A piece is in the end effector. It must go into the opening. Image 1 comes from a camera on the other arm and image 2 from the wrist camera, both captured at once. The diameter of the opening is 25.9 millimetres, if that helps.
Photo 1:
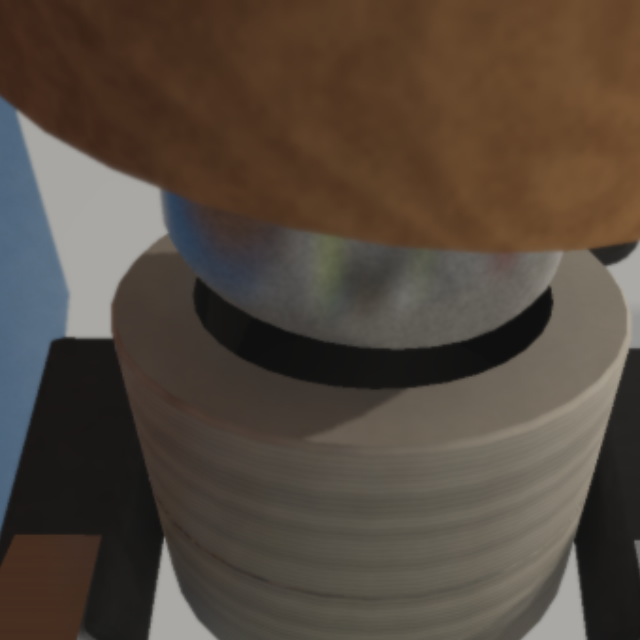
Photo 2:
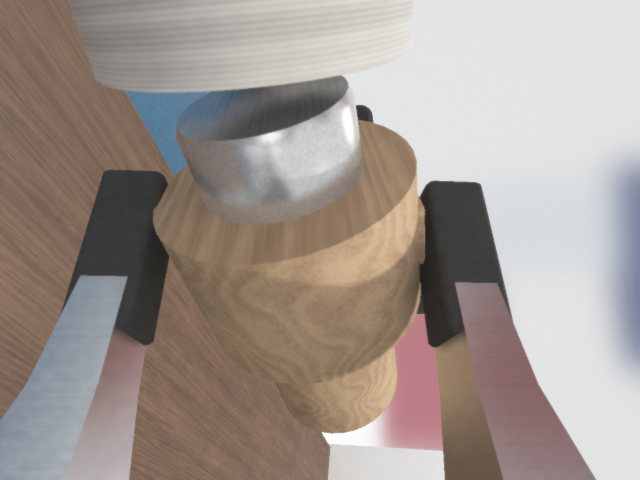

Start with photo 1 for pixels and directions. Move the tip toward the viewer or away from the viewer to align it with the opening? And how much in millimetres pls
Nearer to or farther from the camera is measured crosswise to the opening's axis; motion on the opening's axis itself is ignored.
2.7 mm away
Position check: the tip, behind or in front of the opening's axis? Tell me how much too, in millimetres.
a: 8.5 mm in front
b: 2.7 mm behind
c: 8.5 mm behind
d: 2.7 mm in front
d
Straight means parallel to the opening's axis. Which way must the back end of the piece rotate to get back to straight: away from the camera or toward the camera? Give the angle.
Away from the camera, 6.7°
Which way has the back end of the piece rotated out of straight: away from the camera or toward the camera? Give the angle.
Toward the camera, 6.7°
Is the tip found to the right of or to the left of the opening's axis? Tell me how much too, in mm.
0.7 mm left
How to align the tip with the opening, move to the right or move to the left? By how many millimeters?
0.7 mm right
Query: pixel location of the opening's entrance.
(374, 283)
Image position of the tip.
(365, 227)
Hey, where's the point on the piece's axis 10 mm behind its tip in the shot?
(385, 68)
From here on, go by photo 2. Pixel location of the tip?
(261, 99)
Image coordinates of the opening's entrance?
(258, 58)
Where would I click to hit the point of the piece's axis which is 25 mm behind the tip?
(300, 238)
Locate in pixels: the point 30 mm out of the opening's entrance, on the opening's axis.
(287, 256)
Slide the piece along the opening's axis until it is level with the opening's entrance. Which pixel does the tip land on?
(255, 56)
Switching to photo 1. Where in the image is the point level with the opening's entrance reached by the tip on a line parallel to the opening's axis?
(364, 301)
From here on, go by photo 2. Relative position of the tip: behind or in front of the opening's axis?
Behind
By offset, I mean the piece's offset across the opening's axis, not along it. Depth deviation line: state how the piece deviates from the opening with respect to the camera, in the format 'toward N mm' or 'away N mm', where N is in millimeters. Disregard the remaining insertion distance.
away 2.8 mm
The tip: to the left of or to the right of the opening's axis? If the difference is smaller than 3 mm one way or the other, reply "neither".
neither
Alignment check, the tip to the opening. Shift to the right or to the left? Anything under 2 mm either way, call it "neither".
neither
